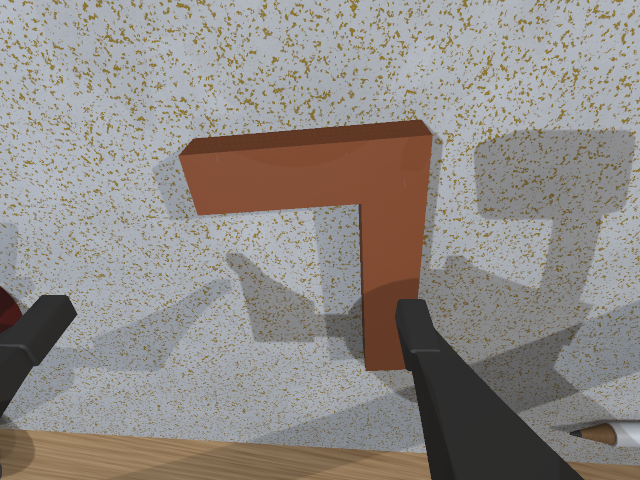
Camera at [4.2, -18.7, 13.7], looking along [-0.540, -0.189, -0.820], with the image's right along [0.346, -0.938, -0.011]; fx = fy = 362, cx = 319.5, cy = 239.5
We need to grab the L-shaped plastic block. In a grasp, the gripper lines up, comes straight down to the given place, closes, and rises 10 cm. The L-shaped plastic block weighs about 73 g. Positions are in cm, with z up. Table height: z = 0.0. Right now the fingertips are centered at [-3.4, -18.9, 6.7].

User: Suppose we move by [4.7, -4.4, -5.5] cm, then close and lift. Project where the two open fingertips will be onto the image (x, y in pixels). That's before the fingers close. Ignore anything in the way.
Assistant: [292, 135] and [543, 137]

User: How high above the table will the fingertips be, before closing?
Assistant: 1.1 cm

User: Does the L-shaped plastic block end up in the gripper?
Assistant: No.
